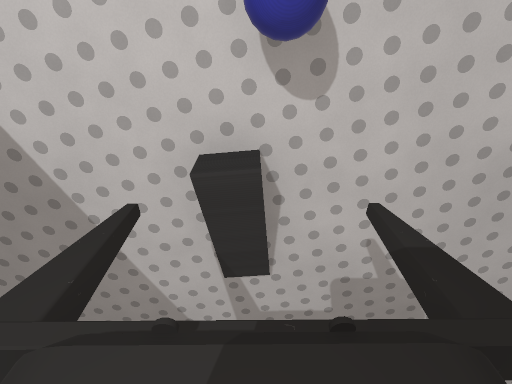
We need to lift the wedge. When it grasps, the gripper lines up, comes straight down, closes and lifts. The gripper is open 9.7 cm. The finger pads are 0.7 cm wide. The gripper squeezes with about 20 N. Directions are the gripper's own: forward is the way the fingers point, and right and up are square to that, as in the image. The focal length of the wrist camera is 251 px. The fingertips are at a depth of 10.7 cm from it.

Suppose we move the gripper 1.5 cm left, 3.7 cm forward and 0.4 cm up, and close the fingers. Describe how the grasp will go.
It's held firmly, and lifts cleanly.

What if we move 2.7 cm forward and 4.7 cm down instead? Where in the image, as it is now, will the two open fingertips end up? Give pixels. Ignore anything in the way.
(174, 247) and (332, 246)

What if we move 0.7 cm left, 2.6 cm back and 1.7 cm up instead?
(69, 209) and (390, 208)

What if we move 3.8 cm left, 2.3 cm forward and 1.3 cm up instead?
(70, 159) and (274, 158)
